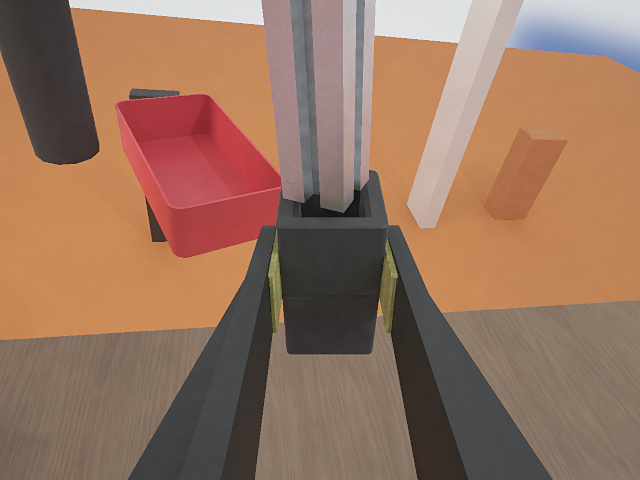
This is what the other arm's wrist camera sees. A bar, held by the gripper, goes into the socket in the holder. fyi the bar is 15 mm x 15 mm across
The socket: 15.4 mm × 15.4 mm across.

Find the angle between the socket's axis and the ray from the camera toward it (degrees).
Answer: 56.7 deg
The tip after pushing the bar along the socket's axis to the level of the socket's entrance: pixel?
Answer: [326, 197]
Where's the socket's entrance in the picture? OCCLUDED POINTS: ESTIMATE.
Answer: [331, 195]
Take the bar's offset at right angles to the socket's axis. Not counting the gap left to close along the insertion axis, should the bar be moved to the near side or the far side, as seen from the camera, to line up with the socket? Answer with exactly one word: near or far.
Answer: far
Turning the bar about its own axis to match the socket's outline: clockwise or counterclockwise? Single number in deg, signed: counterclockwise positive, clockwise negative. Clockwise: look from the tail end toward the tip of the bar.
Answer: 26.0
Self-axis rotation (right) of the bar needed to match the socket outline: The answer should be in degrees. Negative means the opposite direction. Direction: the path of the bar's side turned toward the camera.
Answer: 26.0
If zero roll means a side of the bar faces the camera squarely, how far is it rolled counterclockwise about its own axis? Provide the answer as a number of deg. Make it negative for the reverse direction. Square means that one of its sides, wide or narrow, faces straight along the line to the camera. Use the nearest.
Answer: -26.2
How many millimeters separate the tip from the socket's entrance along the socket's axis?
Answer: 2.4 mm
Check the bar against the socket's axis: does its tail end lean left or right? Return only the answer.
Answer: left
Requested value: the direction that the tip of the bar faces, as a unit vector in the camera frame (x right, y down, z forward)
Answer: [0.04, 0.78, 0.63]
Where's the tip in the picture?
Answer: [326, 188]
